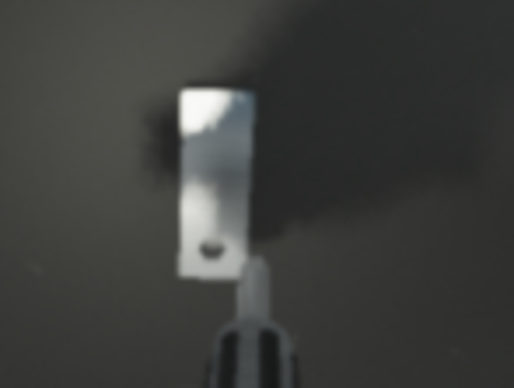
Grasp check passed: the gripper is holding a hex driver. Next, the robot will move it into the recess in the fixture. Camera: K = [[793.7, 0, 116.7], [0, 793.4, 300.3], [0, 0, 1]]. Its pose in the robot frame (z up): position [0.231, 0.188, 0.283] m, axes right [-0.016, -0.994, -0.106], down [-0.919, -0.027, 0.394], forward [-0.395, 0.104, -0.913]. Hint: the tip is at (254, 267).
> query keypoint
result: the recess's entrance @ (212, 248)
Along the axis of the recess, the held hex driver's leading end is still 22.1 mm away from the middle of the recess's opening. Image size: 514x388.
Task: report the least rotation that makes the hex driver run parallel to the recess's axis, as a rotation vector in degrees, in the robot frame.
[3, 3, 0]
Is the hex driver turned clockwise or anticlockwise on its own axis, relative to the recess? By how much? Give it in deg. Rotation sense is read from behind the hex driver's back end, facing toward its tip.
Unclear from this view: somewhere between 10° clockwise and 23° anticlockwise. A closer look or another angle would help.
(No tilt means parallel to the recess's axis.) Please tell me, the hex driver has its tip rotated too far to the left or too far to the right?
Too far to the right.
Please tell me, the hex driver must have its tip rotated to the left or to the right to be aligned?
To the left.
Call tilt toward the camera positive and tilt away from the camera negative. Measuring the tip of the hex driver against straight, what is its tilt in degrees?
+3°
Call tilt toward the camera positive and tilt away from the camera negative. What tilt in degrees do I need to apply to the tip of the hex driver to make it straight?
-3°
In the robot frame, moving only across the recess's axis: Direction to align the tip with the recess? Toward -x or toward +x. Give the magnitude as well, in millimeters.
-x, 1.7 mm
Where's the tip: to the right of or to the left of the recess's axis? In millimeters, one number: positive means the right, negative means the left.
13.9
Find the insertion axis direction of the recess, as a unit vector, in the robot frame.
[0.00, 0.00, -1.00]
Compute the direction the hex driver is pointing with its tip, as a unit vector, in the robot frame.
[0.06, -0.06, -1.00]
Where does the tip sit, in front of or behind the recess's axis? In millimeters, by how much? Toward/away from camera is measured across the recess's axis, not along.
in front, 0.1 mm
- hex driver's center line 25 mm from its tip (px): (253, 301)
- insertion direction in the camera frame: [0.11, -0.39, 0.91]
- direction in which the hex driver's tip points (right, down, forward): [0.16, -0.45, 0.88]
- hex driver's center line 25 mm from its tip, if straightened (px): (258, 296)
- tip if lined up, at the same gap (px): (212, 271)
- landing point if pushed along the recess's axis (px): (251, 245)
